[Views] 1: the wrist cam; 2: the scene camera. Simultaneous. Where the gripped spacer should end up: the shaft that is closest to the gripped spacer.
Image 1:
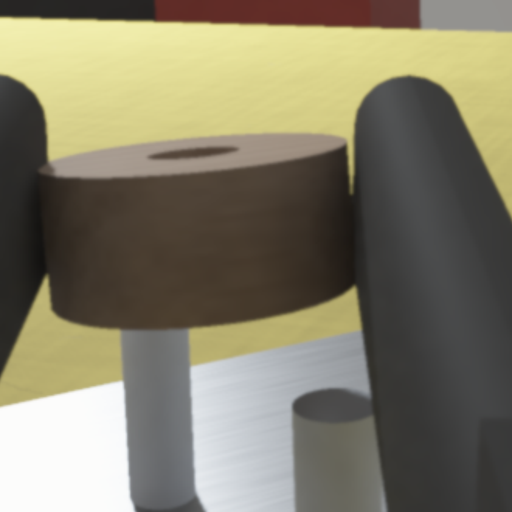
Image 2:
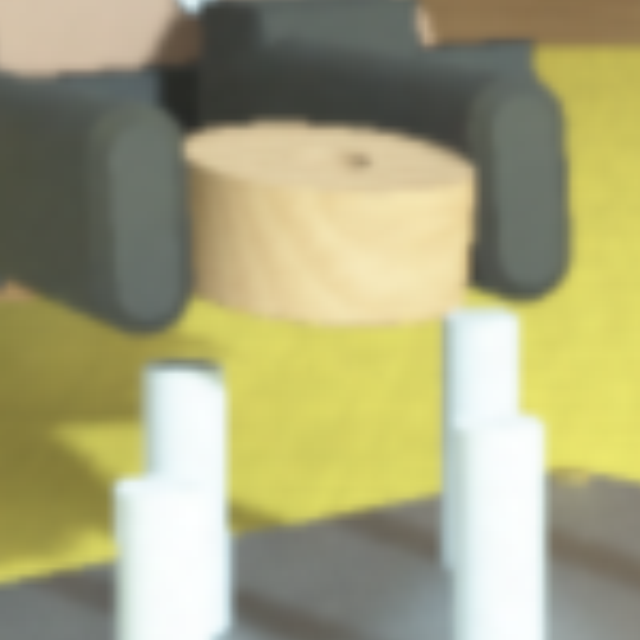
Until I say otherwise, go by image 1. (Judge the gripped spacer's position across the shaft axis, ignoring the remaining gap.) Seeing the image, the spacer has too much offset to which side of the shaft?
The left
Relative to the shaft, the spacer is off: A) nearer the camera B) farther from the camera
B
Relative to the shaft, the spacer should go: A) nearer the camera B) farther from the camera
A
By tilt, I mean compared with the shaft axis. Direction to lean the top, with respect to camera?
Toward the camera.
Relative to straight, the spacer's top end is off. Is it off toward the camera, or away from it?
away
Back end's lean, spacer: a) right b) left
b
